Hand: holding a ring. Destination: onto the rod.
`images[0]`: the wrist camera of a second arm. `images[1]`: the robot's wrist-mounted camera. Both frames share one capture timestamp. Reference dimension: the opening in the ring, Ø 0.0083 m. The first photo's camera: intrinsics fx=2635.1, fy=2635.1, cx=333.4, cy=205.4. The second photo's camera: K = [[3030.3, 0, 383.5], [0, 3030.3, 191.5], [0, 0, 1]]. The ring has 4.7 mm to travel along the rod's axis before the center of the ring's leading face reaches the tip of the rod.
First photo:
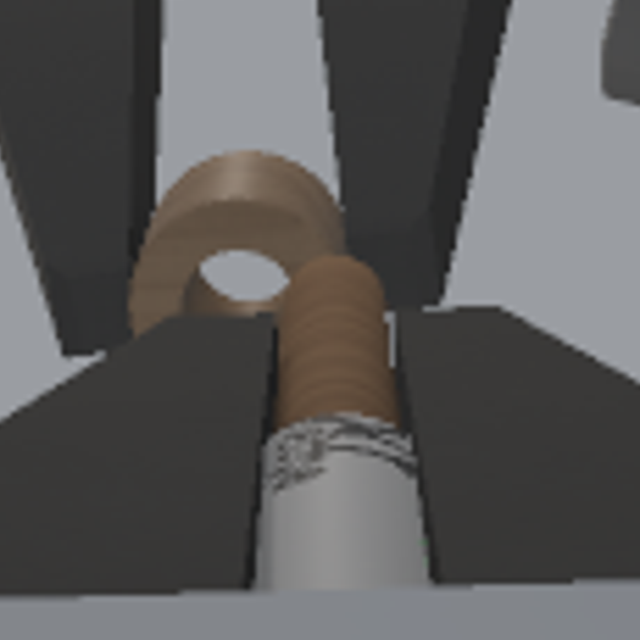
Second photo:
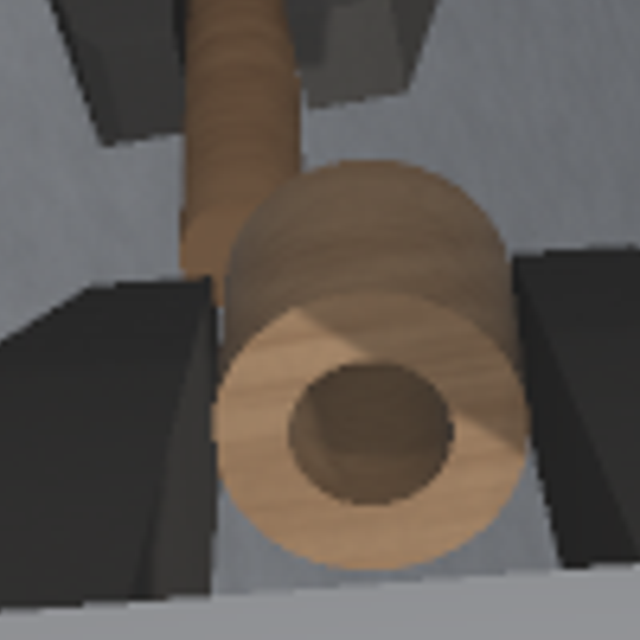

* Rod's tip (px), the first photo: [334, 305]
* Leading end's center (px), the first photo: [238, 306]
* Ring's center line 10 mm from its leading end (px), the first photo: [245, 271]
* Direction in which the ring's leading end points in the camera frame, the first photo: [-0.01, 0.23, -0.97]
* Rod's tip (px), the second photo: [242, 256]
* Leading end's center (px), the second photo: [369, 288]
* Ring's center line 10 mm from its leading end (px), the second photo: [370, 372]
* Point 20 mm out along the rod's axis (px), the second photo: [243, 449]
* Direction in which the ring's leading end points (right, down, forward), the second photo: [-0.01, -0.41, 0.91]
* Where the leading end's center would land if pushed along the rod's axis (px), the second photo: [365, 247]
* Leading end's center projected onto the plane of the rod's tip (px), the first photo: [236, 319]
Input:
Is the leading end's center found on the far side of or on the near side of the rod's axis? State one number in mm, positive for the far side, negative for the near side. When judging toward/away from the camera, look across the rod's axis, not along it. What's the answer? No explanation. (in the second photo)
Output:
-0.3
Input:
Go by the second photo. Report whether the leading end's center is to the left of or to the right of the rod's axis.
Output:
Right
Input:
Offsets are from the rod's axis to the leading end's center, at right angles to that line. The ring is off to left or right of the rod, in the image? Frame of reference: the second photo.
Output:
Right
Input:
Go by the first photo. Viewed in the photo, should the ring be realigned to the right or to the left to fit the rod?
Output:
Right
